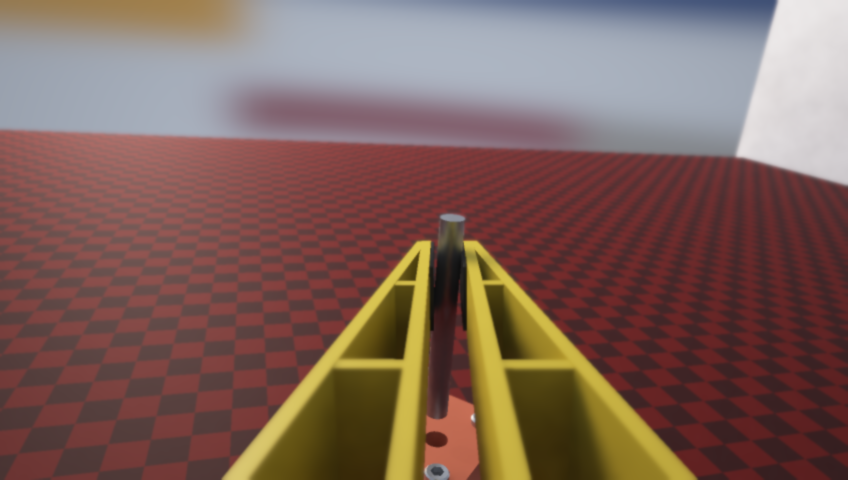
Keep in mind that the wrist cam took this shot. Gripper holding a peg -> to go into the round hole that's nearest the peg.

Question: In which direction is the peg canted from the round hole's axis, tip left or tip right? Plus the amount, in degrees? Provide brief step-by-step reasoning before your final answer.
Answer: Tip at (436, 412)
30 mm back along its center line: (446, 292)
If it were straight, that would be at (450, 292)
The difference has a component of 3.6 px left
At about 4.78 px/mm, that's 3.6 / 4.78 = 0.8 mm
Its rear end leans asin(0.8 / 30) = 2° that way, so its tip points right
So: 2° right
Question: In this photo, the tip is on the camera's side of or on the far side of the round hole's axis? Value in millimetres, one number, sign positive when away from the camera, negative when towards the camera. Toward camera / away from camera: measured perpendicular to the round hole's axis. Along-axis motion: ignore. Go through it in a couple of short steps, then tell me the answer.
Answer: Tip at (436, 412), round hole at (436, 439)
Gap along the axis ≈ 8.3 mm
Pushed straight in, it lands at (433, 442)
Its miss has a component of 3.7 px towards the camera
Scale that way ≈ 2.84 px/mm
Offset = 3.7 / 2.84 = 1.3 mm
So: -1.3
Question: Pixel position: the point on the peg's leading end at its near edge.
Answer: (435, 419)
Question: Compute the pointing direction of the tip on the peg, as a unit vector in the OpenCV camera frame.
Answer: [-0.06, 0.94, 0.33]
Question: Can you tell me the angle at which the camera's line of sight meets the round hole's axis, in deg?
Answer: 52
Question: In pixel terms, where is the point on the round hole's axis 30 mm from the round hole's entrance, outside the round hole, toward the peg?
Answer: (449, 325)
